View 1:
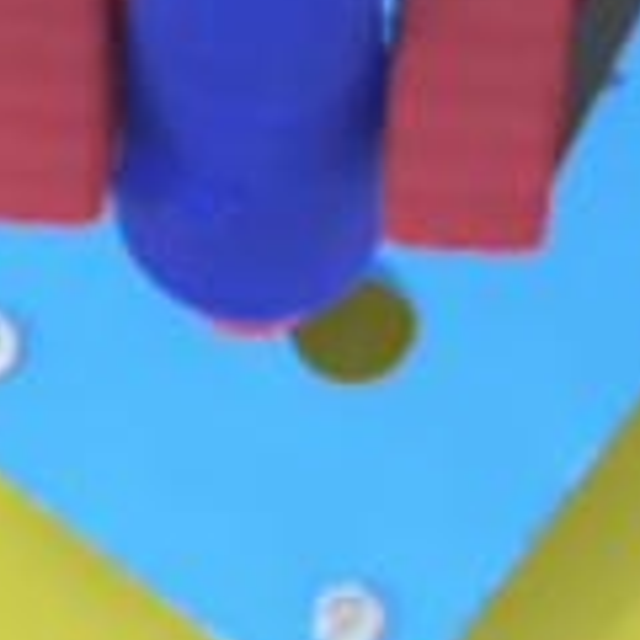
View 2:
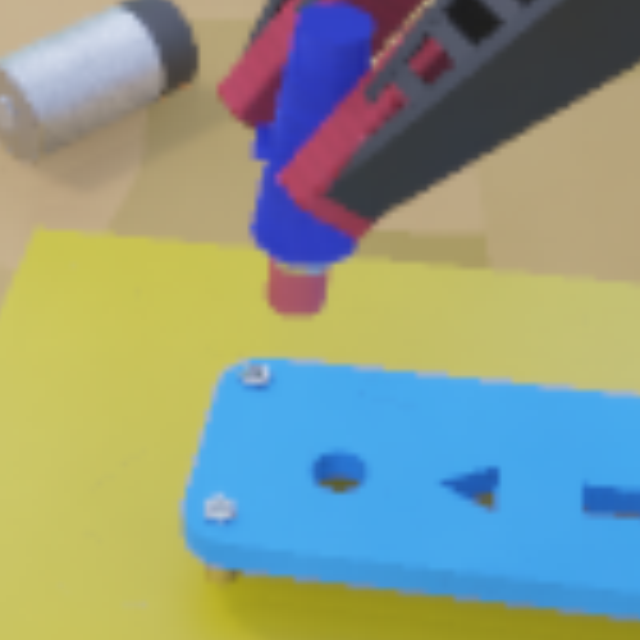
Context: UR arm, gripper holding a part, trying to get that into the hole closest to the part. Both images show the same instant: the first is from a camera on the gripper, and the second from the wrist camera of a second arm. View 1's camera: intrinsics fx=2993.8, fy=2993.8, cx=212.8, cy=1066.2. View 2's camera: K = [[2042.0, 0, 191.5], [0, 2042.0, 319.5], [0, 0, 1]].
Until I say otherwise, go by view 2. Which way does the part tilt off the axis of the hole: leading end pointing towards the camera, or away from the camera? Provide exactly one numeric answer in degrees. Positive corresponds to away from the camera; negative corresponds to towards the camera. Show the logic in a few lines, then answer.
Leading end at (295, 299)
30 mm back along its center line: (322, 112)
If it were straight, that would be at (295, 107)
The difference has a component of 3.3 px towards the camera
At about 4.45 px/mm, that's 3.3 / 4.45 = 0.7 mm
Its top leans asin(0.7 / 30) = 1° that way, so its leading end points away from the camera
Answer: 1
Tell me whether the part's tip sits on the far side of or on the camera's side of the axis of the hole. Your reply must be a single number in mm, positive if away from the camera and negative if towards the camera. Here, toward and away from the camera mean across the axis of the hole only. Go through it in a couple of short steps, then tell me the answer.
View 2: leading end at (295, 299), hole at (340, 471)
View 1: leading end at (250, 266), hole at (352, 318)
Let g be the gap along the axis, d the offset away from view 2's camera, and s the offset to the right in view 2
s ≈ -6.3 mm
In view 2 it looks 22.5 mm out along the axis: 0.73 g + 0.68 d + 0.01 s = 22.5
In view 1 it looks -4.9 mm across the axis (right is positive): -0.8 d + 0.6 s = -4.9
Solving: g = 29.6 mm, d = 1.4 mm
Answer: 1.4
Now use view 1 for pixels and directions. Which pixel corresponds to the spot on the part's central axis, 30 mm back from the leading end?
(255, 12)
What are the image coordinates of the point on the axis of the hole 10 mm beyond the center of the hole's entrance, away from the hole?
(346, 275)
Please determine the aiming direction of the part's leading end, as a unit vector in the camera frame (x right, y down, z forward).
[0.01, 0.09, 1.00]
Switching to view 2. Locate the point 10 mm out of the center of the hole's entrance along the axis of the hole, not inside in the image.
(341, 418)
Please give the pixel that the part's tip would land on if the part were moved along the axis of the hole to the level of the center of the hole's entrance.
(295, 464)
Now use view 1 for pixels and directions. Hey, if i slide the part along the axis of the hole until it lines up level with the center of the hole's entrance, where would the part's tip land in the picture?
(283, 396)
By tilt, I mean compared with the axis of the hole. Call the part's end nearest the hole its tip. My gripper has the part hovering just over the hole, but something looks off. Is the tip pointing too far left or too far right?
Too far left.
